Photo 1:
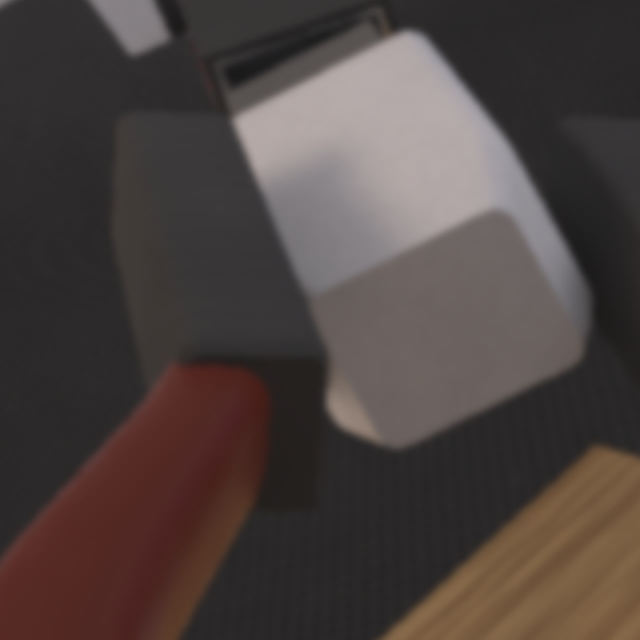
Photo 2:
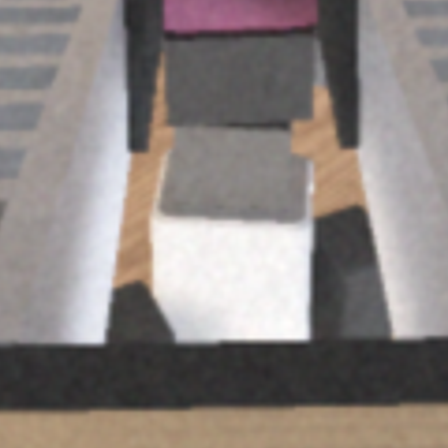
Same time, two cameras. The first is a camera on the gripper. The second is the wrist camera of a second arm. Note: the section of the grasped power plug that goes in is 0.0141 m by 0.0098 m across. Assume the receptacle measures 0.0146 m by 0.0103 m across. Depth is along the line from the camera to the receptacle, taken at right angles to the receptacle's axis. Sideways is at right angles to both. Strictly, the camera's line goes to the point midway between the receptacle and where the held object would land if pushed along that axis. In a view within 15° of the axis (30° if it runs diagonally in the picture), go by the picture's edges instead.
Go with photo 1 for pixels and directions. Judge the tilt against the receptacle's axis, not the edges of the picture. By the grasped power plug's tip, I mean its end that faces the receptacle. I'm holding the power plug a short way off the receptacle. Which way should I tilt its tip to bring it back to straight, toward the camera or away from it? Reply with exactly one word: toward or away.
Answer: toward
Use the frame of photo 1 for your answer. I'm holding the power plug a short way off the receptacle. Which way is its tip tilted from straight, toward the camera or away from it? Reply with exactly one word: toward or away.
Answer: away
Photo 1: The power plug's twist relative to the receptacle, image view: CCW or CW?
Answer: CCW
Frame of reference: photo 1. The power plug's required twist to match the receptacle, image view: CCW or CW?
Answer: CW
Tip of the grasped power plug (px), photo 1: (323, 104)
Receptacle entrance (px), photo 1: (315, 90)
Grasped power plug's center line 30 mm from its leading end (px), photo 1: (416, 275)
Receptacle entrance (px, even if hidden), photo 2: (235, 87)
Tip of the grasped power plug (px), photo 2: (235, 105)
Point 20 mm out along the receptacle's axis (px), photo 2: (234, 211)
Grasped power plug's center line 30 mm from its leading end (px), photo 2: (233, 303)
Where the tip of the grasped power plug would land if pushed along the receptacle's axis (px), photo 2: (235, 88)
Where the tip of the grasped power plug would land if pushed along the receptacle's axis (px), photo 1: (315, 89)
